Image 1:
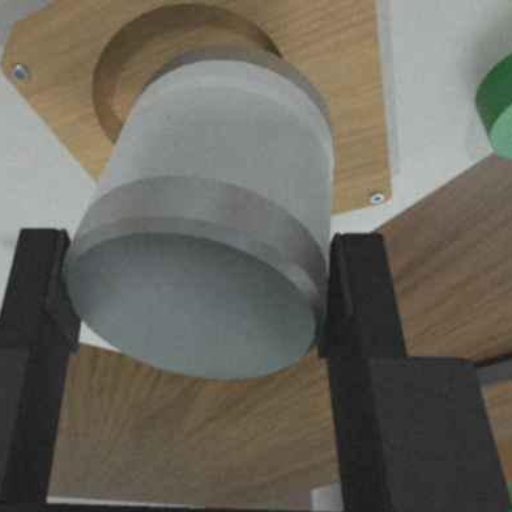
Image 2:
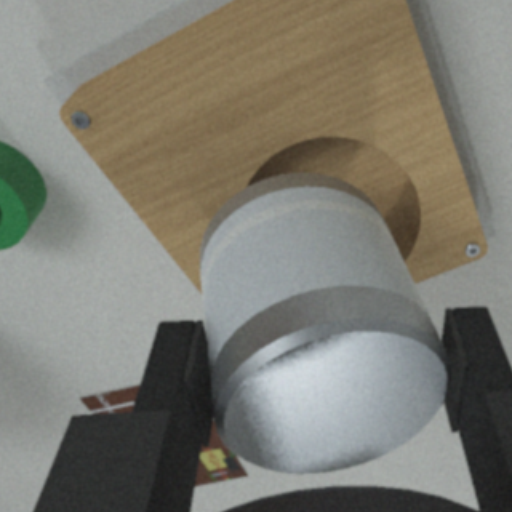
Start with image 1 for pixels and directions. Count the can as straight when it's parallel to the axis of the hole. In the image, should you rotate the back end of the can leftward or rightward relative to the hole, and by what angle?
Rightward, 10°
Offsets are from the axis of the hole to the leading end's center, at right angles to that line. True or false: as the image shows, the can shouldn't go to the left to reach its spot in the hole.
False
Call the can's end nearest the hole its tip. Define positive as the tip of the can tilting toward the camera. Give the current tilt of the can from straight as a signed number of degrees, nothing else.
-6
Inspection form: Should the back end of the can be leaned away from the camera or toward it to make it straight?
The back end should be leaned 6° away from the camera.
